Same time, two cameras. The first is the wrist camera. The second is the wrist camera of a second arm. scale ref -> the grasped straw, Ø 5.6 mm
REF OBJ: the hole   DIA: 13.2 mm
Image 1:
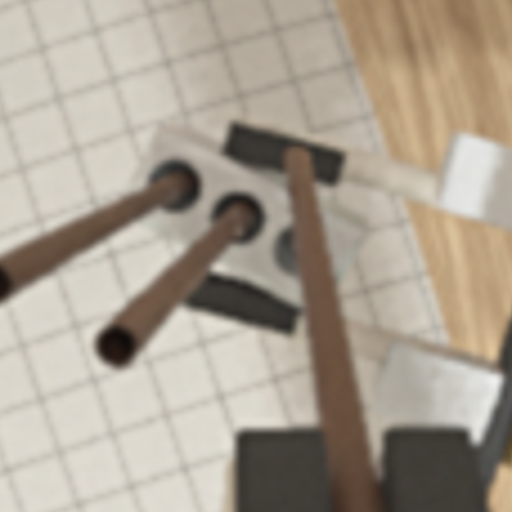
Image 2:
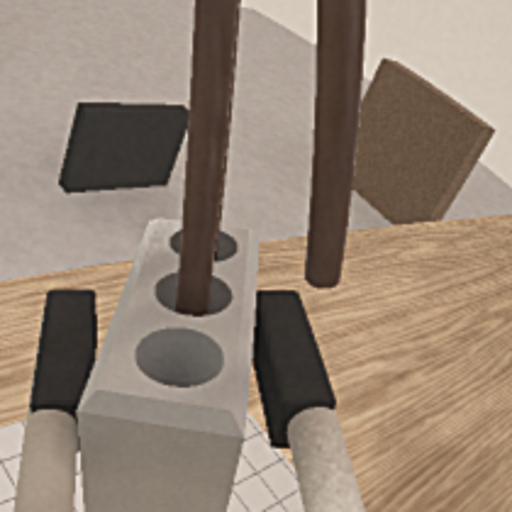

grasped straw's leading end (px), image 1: (296,158)
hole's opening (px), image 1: (300,251)
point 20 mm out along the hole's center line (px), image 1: (296,263)
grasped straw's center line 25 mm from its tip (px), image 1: (301,187)
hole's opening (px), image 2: (179,355)
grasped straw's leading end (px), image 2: (322,276)
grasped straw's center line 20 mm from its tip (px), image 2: (333,162)
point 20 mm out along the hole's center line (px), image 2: (190,237)
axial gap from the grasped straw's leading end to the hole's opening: 10.2 mm
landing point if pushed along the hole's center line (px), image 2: (309,329)
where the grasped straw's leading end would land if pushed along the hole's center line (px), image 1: (298,155)
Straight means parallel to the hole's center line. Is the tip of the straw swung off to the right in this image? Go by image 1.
No.
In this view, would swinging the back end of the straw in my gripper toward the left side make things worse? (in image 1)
No
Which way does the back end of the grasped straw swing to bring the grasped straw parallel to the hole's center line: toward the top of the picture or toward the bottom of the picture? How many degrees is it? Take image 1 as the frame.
10° up
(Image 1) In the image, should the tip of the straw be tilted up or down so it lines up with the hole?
down
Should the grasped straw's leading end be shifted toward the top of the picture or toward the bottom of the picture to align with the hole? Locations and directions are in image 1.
down
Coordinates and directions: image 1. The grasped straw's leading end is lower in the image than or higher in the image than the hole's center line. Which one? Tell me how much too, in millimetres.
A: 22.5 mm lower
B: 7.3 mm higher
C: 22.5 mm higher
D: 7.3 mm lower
C
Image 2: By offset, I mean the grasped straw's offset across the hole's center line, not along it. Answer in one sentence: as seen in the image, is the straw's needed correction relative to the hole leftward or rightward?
Its needed correction is leftward.
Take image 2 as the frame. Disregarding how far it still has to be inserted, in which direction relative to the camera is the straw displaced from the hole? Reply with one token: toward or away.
away
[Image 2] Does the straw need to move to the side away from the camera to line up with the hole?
No
